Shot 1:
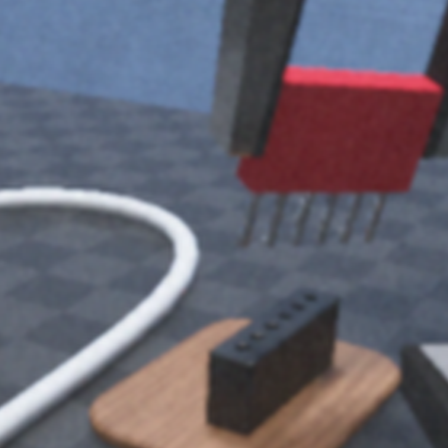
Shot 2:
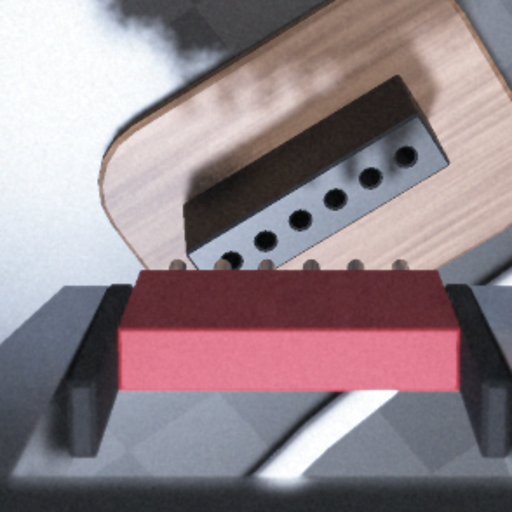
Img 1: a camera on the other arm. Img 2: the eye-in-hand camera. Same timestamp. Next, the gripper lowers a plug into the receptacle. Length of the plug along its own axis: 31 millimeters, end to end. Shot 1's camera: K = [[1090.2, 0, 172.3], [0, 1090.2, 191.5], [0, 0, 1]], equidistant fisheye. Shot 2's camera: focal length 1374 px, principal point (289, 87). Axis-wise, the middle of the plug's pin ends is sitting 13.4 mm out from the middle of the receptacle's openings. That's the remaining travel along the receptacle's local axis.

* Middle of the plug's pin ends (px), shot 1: (307, 243)
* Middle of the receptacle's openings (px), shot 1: (278, 320)
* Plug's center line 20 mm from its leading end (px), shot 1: (339, 137)
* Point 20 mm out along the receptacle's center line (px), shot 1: (285, 210)
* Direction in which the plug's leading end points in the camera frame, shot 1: [-0.21, 0.87, 0.44]
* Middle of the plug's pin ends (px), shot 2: (289, 267)
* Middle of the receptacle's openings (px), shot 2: (318, 210)
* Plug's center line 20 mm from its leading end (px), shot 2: (289, 323)
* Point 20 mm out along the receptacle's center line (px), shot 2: (340, 290)
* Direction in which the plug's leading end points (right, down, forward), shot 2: [0.00, -0.15, 0.99]
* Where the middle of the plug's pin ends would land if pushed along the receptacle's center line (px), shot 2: (277, 215)
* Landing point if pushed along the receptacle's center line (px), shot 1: (301, 315)
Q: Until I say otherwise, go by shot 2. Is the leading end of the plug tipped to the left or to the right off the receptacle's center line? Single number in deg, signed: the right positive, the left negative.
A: 3
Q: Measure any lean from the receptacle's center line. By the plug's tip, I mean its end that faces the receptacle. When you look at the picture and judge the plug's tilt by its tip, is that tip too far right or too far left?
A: The tip is too far right.
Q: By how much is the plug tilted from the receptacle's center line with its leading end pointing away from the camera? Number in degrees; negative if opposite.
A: 14
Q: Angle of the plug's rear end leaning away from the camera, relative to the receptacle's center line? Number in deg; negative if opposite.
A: -14
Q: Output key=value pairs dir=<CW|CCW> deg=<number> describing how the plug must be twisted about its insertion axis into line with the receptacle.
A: dir=CCW deg=32
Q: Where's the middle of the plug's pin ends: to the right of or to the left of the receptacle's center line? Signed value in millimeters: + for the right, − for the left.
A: -5
